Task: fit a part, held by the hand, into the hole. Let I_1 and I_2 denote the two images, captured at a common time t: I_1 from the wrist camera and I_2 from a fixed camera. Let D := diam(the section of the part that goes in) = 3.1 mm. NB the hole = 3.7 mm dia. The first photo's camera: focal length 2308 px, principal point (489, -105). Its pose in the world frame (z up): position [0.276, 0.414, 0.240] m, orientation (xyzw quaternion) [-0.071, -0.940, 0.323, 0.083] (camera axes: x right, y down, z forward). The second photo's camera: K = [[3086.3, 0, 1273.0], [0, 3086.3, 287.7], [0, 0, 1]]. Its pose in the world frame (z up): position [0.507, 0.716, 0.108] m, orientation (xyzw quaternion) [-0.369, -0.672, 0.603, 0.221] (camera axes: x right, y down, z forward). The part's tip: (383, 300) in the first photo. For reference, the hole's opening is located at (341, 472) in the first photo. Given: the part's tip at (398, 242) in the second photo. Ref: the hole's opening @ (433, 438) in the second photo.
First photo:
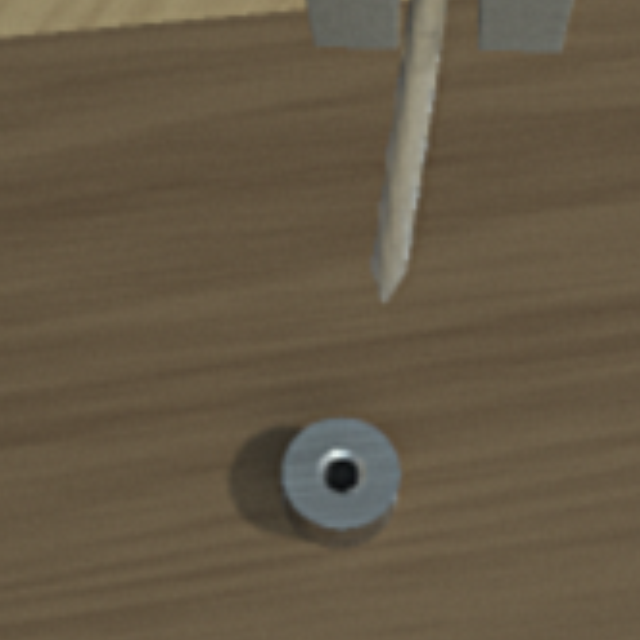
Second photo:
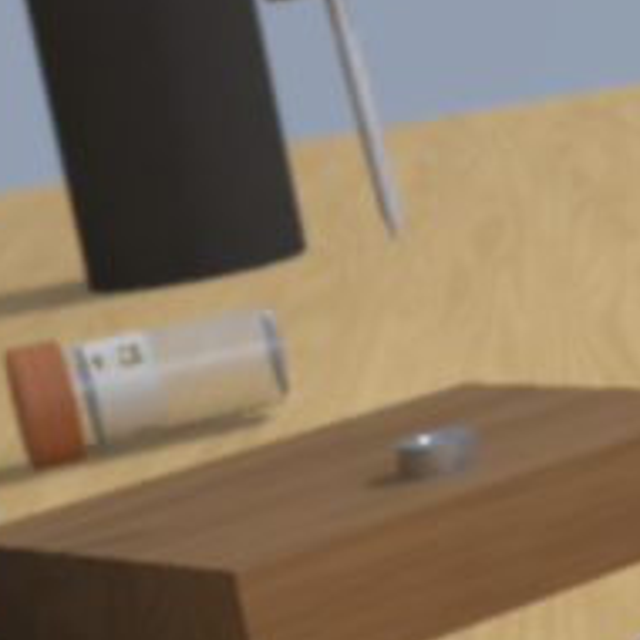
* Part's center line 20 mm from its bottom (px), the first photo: (406, 152)
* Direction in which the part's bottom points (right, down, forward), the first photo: [-0.12, 0.74, 0.66]
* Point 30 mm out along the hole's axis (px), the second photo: (394, 243)
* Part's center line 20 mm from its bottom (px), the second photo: (364, 112)
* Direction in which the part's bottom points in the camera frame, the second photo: [0.24, 0.97, 0.03]
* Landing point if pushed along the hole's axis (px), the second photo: (436, 433)
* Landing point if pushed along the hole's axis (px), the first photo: (362, 442)

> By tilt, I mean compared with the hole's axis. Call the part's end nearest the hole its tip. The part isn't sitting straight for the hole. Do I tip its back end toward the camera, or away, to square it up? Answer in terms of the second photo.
Toward

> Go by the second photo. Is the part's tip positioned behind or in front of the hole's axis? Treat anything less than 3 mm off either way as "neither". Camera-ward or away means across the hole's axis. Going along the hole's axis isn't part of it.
Behind

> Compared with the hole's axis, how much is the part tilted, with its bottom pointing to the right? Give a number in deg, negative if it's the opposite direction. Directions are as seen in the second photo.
+3

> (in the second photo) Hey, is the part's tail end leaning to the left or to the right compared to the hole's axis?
Left

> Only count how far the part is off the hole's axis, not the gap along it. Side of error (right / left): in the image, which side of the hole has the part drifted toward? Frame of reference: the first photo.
Right

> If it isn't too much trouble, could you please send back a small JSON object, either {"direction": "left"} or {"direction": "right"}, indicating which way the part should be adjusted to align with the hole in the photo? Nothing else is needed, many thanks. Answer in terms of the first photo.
{"direction": "left"}

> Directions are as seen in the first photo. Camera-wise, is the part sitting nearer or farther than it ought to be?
farther

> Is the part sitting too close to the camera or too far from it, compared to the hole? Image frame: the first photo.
Too far
